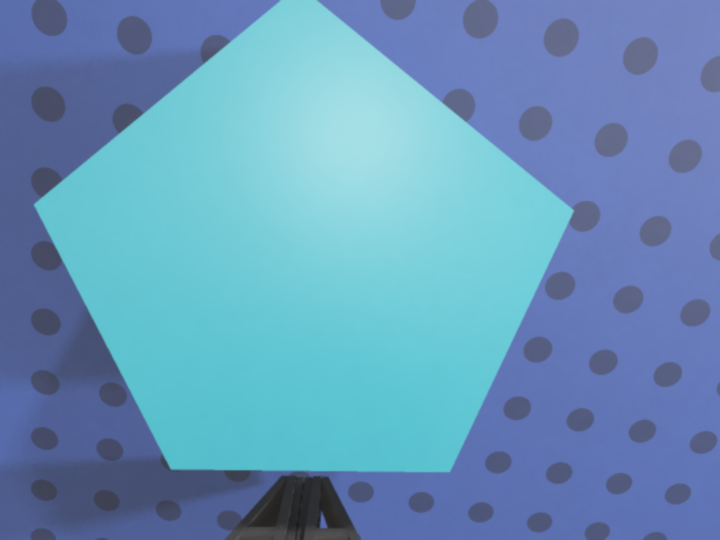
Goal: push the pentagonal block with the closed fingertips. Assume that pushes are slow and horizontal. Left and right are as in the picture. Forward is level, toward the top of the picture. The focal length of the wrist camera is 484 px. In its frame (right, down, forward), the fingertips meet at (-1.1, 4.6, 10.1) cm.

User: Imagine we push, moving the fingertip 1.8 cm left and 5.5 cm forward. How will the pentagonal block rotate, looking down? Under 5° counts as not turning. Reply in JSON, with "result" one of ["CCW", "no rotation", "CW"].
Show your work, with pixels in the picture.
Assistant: The push goes from (305, 491) to (190, 235).
In the picture, it goes mostly up.
The center of mass is at (318, 251). Projected to the push's height, it's at (322, 237).
The push's line passes left of the center of mass.
Pushing up, left of the center of mass, turns it clockwise.
Answer: {"result": "CW"}
